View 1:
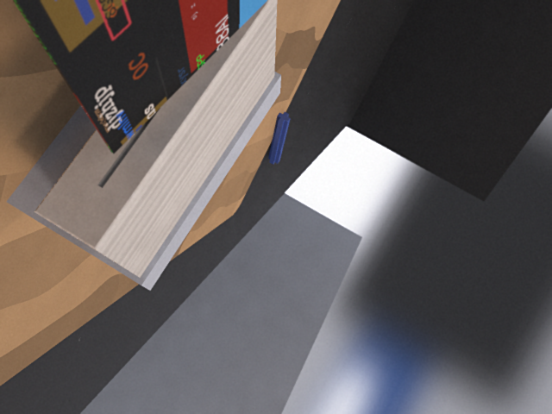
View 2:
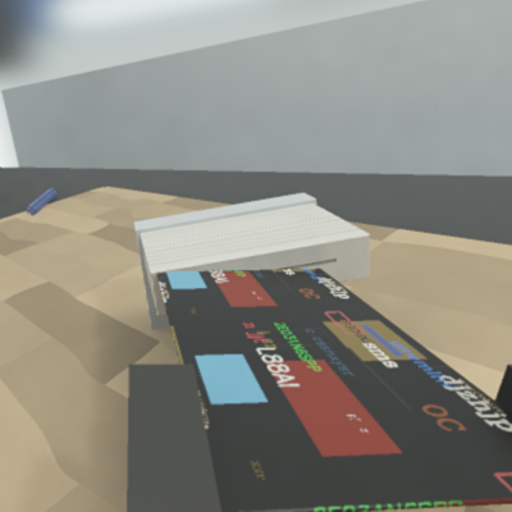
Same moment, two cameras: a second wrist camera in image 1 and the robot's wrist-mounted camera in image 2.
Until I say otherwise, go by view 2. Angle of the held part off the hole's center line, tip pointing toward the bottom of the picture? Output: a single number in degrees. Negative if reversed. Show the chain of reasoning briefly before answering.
Tip at (238, 271)
50 mm back along its center line: (305, 356)
If it were straight, that would be at (309, 365)
The difference has a component of 9.0 px toward the top of the picture
At about 4.14 px/mm, that's 9.0 / 4.14 = 2.2 mm
Its back end leans asin(2.2 / 50) = 3° that way, so its tip points toward the bottom of the picture
So: 3
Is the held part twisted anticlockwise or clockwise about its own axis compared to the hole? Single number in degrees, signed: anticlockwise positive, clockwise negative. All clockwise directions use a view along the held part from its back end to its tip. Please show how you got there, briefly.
Across its tip, its midline runs from (160, 273) to (316, 269)
Matched to the hole, that would run from (161, 284) to (316, 258)
So it's rolled about 9° clockwise
So: -9
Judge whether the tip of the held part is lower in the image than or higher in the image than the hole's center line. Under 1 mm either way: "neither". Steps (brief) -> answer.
Tip at (238, 271), hole at (256, 274)
Gap along the axis ≈ 2.3 mm
Pushed straight in, it lands at (236, 268)
Its miss has a component of 6.3 px toward the top of the picture
Scale that way ≈ 2.81 px/mm
Offset = 6.3 / 2.81 = 2.2 mm
So: Higher
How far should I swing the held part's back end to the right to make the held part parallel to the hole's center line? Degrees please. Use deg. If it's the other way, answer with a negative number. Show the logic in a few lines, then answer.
Tip at (238, 271)
50 mm back along its center line: (305, 356)
If it were straight, that would be at (309, 365)
The difference has a component of 4.7 px to the left
At about 4.56 px/mm, that's 4.7 / 4.56 = 1.0 mm
Its back end leans asin(1.0 / 50) = 1° that way, so its tip points to the right
So: 1
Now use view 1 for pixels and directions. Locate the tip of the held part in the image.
(198, 67)
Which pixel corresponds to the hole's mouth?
(171, 87)
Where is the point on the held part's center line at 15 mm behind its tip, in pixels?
(192, 27)
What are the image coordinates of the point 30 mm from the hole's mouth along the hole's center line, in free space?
(141, 1)
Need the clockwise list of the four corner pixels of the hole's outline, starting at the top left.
(230, 1), (235, 4), (105, 183), (100, 181)
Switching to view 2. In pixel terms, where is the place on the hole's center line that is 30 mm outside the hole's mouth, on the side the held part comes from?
(295, 320)
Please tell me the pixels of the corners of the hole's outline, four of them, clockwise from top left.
(179, 286), (333, 258), (333, 262), (179, 289)
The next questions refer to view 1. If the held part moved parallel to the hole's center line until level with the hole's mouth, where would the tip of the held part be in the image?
(199, 72)
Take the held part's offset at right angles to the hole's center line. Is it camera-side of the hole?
No.
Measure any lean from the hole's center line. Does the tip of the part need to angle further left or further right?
Further right
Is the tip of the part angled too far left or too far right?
Too far left
